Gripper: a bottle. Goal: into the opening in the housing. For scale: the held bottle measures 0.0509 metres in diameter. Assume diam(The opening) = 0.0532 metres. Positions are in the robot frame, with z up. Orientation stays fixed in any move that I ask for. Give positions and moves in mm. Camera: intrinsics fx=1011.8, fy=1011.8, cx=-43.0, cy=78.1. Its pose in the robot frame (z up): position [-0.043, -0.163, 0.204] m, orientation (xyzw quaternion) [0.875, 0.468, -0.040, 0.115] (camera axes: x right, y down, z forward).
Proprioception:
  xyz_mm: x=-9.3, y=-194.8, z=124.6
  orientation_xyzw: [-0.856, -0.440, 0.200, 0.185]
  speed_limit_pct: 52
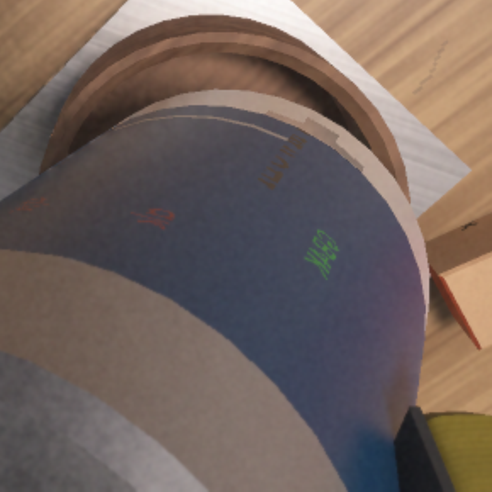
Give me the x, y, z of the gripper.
x=-9.3, y=-194.8, z=124.6
